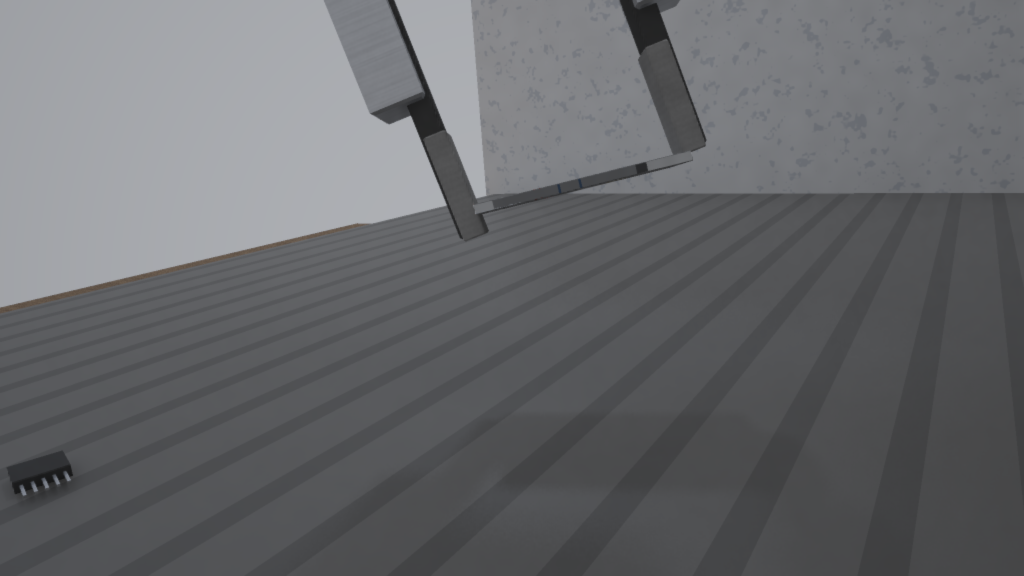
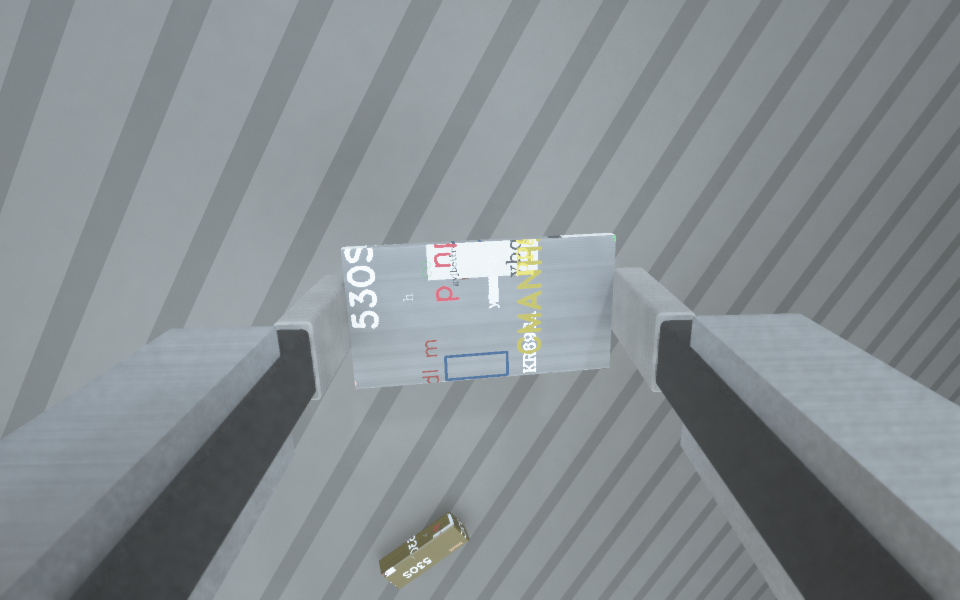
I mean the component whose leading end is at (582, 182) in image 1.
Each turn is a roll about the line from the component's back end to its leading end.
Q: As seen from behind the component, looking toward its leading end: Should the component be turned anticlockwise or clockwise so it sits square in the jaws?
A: Clockwise

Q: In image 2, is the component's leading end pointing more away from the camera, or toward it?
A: Away

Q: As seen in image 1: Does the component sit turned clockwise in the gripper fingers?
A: Yes
